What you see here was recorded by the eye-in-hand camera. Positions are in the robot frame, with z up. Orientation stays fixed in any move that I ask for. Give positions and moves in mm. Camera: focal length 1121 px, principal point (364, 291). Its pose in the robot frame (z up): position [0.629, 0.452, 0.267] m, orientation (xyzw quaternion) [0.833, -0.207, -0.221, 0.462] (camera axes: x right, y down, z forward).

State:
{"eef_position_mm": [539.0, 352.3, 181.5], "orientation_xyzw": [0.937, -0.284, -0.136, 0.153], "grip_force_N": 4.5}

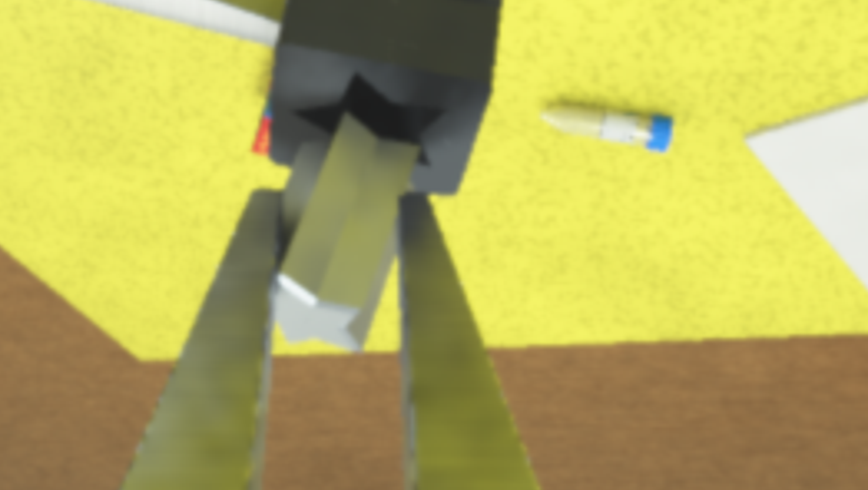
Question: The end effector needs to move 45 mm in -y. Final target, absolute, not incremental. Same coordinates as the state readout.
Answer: [539.0, 307.3, 181.5]

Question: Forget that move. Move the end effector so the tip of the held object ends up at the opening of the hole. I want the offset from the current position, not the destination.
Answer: [1.3, 1.7, -3.7]
